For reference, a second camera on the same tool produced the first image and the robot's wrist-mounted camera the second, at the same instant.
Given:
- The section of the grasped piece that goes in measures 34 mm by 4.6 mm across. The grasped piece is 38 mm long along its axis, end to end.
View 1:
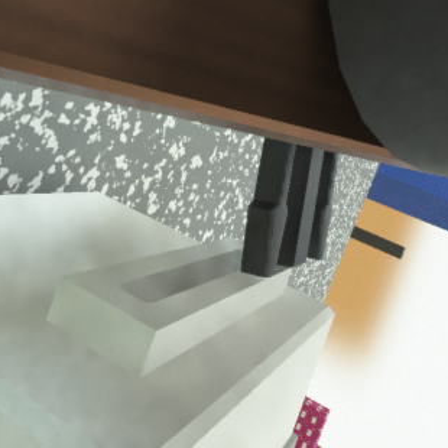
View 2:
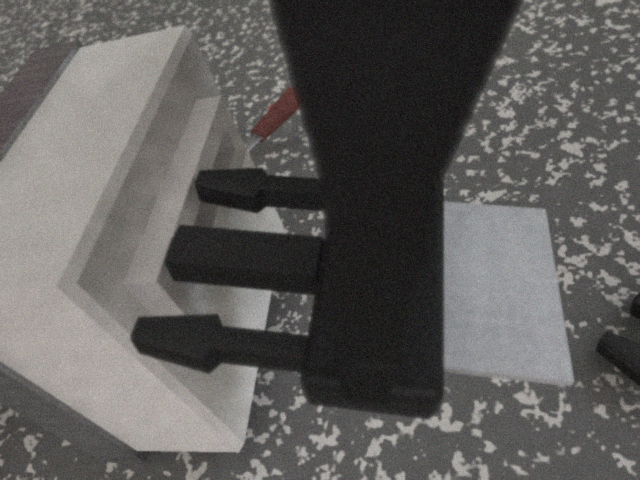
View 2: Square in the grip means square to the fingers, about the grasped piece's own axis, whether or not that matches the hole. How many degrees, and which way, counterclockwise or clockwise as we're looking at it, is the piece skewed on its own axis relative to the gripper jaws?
29.8 degrees counterclockwise

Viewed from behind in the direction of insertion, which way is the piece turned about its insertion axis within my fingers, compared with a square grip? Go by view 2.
Anticlockwise

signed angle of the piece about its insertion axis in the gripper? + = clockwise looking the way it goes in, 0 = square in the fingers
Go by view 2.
-29.8°

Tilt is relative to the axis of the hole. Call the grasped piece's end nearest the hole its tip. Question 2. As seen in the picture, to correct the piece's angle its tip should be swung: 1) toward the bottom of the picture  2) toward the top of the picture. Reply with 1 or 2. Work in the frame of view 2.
1

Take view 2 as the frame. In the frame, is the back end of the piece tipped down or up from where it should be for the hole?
down

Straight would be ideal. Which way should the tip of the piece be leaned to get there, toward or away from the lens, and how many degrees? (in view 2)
Away from the lens, 6.9°

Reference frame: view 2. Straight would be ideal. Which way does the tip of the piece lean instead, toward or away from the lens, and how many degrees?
Toward the lens, 6.9°

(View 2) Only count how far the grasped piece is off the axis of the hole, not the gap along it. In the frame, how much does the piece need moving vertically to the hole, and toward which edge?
7 mm, toward the top edge

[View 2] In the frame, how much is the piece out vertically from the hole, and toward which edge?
7 mm, toward the bottom edge

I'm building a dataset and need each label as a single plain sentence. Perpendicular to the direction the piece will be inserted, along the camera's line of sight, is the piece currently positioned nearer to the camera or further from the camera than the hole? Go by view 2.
It is positioned nearer to the camera.

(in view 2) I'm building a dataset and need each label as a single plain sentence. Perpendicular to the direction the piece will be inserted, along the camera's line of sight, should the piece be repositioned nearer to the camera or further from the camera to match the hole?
It should be repositioned further from the camera.

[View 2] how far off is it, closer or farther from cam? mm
closer, 17 mm
